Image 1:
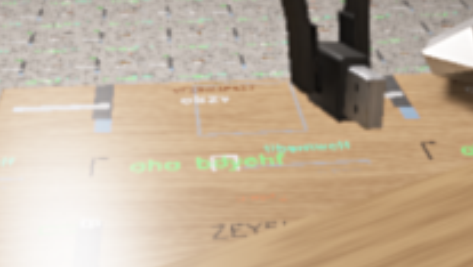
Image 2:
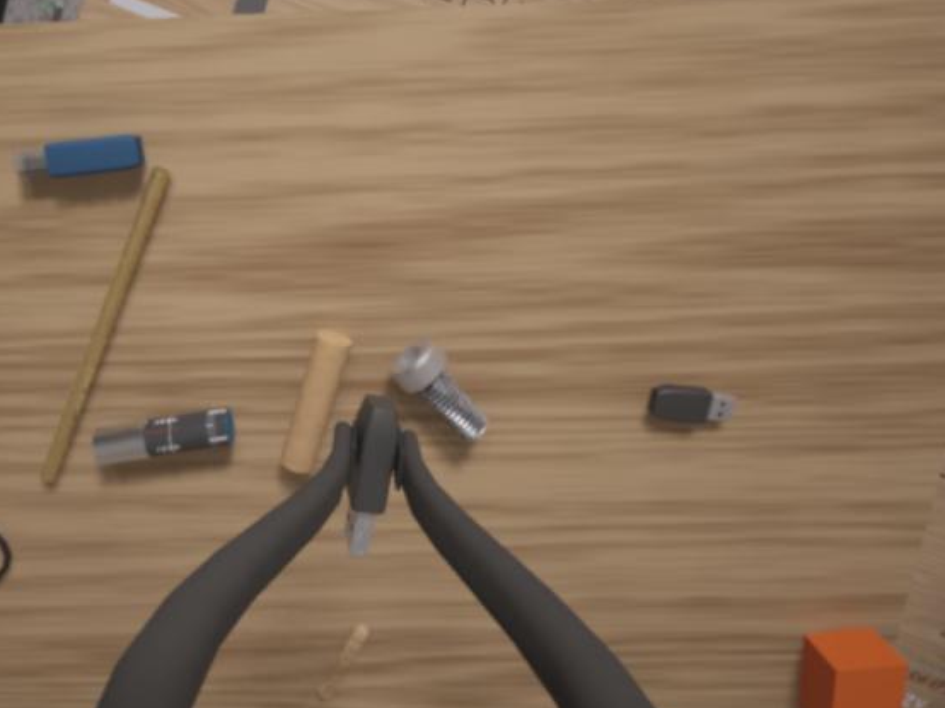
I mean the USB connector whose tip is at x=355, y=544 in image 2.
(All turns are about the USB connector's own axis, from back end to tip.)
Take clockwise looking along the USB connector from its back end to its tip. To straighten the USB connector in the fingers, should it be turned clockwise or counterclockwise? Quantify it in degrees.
8.3° clockwise
